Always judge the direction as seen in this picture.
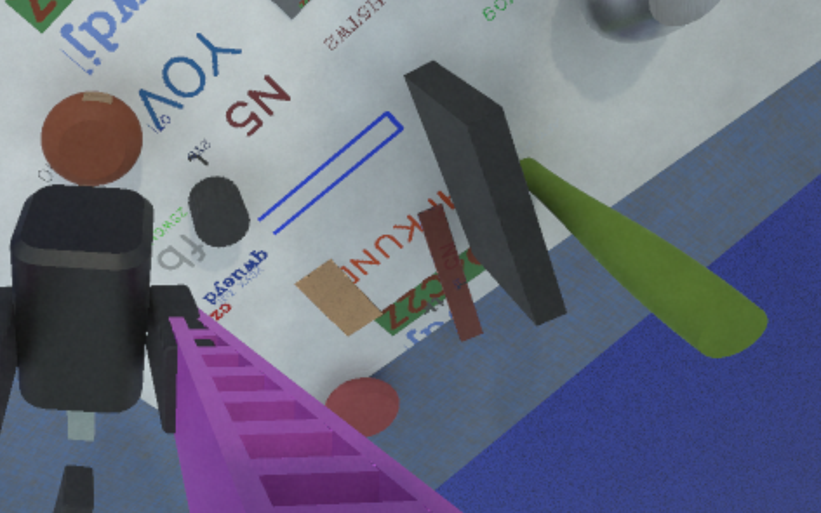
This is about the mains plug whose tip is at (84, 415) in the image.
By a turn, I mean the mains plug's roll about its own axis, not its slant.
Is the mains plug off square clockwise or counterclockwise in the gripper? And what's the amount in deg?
6° clockwise
